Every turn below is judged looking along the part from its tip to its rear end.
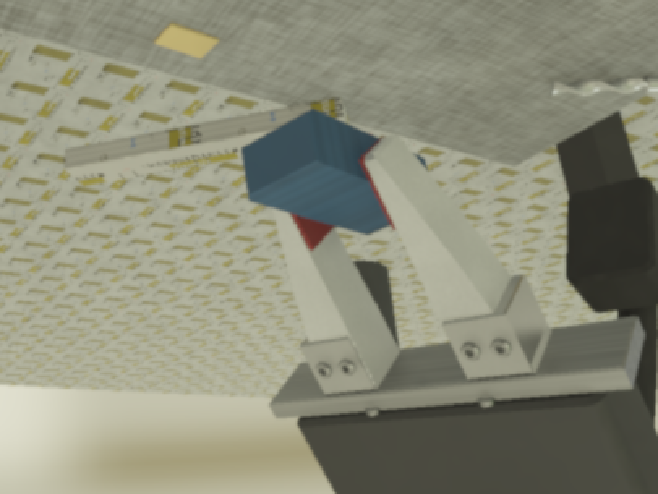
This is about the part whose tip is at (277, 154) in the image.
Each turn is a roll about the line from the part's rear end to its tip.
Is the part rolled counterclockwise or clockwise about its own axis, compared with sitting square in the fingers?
Counterclockwise
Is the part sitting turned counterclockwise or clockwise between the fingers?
Counterclockwise
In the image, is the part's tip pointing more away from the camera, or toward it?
Toward
